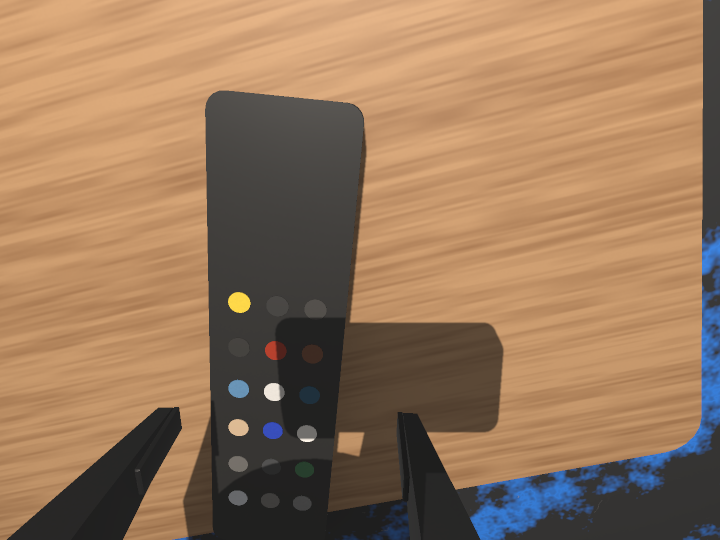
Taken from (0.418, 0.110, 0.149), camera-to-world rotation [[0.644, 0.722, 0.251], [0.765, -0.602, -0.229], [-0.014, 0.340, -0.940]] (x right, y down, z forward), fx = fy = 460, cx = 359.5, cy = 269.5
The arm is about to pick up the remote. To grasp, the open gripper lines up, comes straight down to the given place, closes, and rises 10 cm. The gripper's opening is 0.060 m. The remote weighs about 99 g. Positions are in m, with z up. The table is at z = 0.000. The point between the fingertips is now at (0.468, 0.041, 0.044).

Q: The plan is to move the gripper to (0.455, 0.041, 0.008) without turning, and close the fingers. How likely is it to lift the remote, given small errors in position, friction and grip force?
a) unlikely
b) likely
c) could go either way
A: b

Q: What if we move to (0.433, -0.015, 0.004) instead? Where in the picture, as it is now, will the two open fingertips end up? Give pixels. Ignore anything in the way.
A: (50, 366) and (212, 369)

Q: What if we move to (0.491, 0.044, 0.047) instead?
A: (245, 470) and (457, 475)
